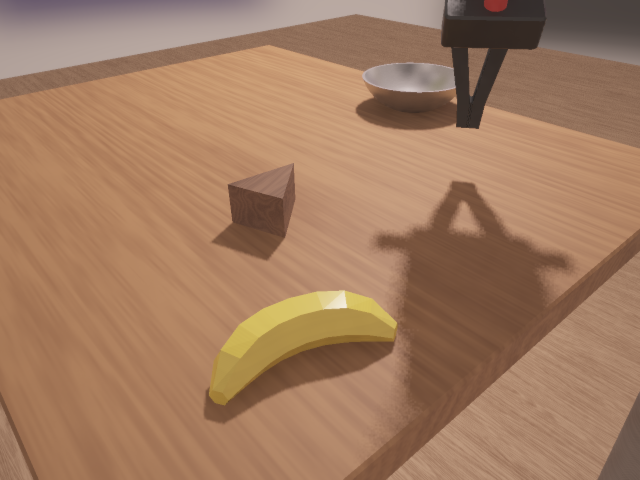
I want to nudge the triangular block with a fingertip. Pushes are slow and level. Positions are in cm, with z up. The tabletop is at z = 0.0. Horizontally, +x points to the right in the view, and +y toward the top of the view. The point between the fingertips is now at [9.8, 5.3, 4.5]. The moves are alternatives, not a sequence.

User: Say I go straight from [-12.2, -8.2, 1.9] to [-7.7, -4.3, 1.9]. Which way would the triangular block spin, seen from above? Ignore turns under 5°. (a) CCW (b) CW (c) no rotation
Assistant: a

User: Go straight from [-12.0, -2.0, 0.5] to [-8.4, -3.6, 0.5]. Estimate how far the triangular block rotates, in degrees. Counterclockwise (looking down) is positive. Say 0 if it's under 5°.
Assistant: 39

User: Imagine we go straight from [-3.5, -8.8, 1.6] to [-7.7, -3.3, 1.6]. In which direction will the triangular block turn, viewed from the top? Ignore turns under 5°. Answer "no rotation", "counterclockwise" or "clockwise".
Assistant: clockwise

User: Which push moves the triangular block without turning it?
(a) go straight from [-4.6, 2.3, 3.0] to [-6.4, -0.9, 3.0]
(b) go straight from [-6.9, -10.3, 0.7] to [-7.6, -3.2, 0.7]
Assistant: (a)
